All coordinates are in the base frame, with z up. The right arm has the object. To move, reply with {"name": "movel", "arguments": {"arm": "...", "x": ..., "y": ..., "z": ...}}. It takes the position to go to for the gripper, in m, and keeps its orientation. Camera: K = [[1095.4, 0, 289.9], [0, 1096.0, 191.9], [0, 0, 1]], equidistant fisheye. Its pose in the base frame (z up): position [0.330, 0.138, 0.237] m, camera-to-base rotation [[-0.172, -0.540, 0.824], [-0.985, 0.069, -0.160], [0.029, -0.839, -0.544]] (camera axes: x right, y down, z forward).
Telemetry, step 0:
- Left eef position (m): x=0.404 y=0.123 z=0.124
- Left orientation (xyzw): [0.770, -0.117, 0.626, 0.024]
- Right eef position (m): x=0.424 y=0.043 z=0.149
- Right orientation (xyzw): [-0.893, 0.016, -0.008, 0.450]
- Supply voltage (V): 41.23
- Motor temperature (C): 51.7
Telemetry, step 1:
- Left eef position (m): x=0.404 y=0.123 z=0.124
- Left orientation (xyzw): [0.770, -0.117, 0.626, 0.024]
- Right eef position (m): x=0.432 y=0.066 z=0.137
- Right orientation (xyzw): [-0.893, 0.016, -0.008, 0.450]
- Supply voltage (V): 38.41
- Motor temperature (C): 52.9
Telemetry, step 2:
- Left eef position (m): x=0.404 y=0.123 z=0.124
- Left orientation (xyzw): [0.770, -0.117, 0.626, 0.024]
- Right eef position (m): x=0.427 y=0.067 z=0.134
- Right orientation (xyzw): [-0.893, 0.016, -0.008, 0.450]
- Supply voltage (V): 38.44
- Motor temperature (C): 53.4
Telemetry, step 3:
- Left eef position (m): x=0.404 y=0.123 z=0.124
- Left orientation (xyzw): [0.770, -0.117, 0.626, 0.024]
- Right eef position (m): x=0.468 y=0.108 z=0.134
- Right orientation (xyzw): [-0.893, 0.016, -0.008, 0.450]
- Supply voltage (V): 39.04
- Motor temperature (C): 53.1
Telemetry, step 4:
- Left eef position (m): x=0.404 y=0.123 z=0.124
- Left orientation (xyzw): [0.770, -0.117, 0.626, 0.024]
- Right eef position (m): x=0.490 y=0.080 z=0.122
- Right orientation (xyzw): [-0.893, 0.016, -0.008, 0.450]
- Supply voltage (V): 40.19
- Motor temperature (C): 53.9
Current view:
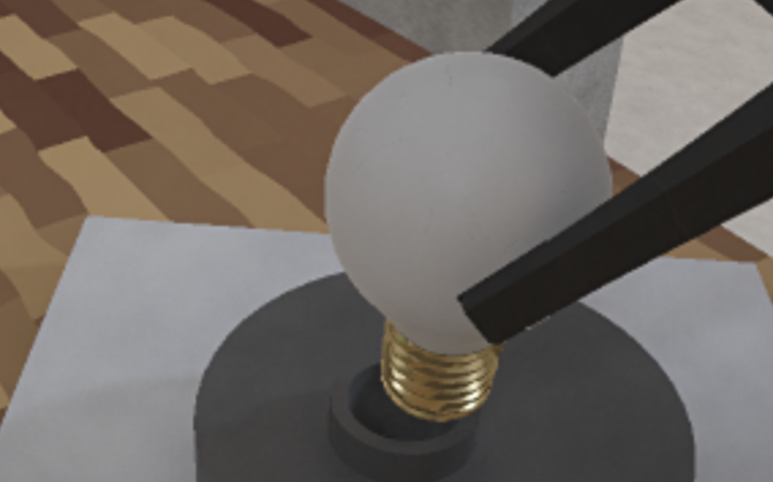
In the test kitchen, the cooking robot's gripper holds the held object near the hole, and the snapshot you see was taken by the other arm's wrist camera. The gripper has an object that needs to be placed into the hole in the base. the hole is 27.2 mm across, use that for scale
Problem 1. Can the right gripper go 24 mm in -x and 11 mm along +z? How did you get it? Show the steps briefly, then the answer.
Now at x=0.490 y=0.080 z=0.122
Move by x=-0.024 y=0.000 z=0.011
x: 0.490 - 0.024 = 0.466
y: 0.080 + 0.000 = 0.080
z: 0.122 + 0.011 = 0.133
Answer: {"name": "movel", "arguments": {"arm": "right", "x": 0.466, "y": 0.080, "z": 0.133}}
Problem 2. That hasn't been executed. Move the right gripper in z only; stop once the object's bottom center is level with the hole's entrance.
{"name": "movel", "arguments": {"arm": "right", "x": 0.490, "y": 0.080, "z": 0.115}}
